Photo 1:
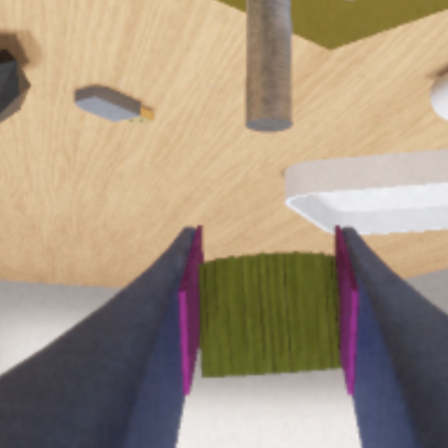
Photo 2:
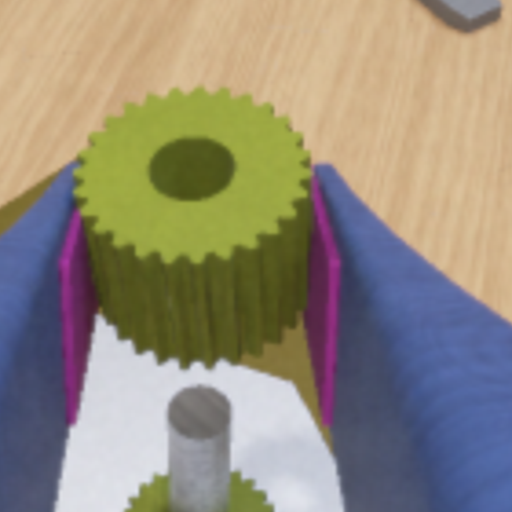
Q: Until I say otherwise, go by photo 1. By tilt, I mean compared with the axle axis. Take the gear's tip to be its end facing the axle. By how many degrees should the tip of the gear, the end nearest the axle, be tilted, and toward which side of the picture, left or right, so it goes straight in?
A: 4° to the right
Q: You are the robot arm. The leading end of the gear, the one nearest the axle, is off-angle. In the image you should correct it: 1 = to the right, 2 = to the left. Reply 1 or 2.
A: 1
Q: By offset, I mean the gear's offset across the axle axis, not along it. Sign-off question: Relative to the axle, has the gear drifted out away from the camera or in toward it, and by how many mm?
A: Out away from the camera, 3 mm
